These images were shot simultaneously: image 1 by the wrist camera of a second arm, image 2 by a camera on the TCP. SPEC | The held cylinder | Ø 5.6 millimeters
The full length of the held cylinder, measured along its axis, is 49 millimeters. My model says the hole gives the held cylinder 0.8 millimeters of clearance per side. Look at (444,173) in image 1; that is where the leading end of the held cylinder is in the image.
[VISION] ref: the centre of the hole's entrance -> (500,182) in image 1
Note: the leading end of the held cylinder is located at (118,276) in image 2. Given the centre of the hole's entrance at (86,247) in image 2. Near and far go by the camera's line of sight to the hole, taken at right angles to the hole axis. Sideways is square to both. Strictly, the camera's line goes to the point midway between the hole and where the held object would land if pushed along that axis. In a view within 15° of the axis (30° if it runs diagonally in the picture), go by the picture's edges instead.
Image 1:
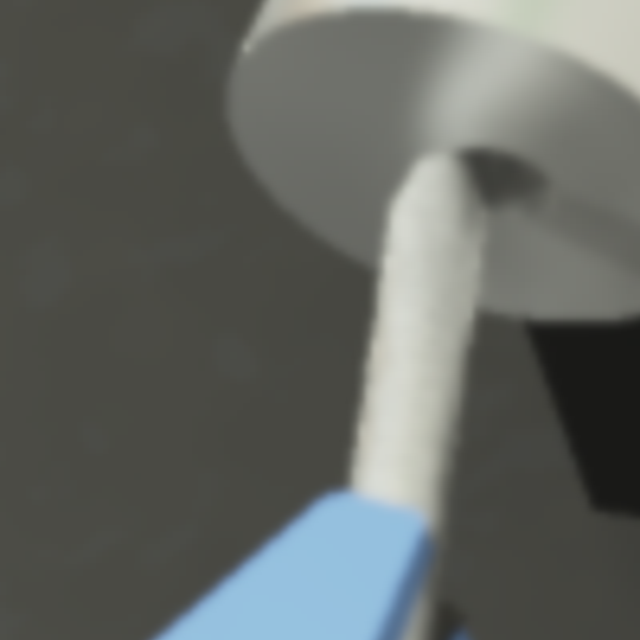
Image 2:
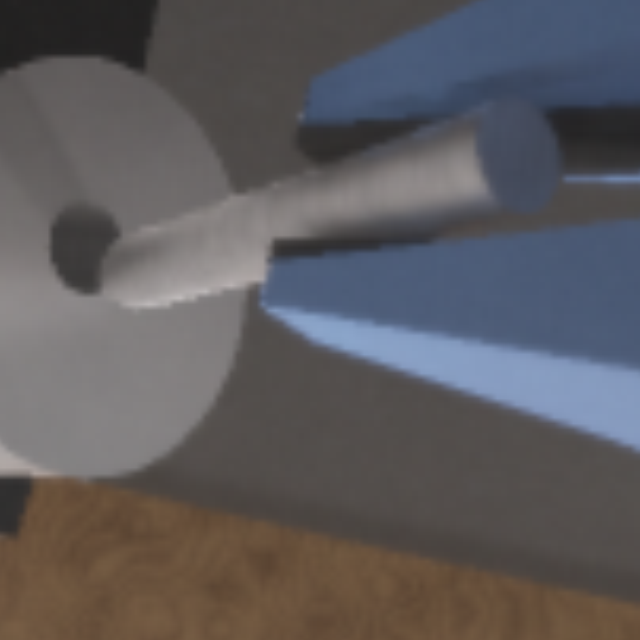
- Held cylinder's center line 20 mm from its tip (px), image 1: (408,433)
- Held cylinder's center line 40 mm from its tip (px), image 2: (420,186)
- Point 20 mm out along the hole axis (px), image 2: (269,219)
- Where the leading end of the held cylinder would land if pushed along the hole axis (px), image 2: (113,277)
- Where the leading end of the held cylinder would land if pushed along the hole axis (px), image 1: (447,165)
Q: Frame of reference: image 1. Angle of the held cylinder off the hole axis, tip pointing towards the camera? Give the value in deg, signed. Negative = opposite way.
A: -9
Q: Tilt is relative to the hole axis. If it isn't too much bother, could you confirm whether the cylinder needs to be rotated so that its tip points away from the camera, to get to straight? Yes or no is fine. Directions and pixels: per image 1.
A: No
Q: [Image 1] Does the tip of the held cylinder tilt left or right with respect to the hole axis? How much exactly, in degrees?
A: Left, 12 degrees
